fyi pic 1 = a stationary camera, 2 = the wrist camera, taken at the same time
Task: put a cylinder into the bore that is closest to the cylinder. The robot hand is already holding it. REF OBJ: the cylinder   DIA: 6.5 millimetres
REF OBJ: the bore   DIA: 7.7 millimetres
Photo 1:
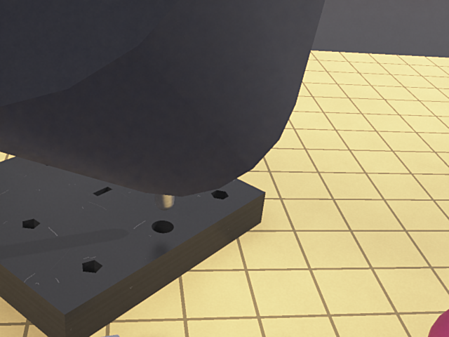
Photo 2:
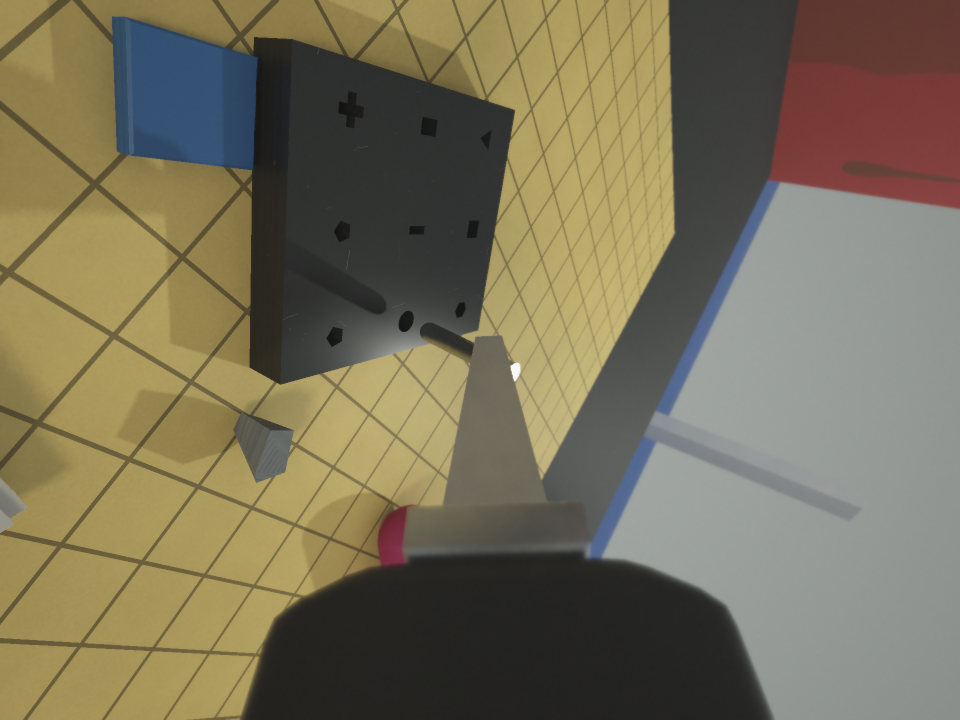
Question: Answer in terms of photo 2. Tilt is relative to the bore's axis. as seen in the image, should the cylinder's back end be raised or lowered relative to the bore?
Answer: it should be raised.
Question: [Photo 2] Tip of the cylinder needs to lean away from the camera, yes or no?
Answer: No
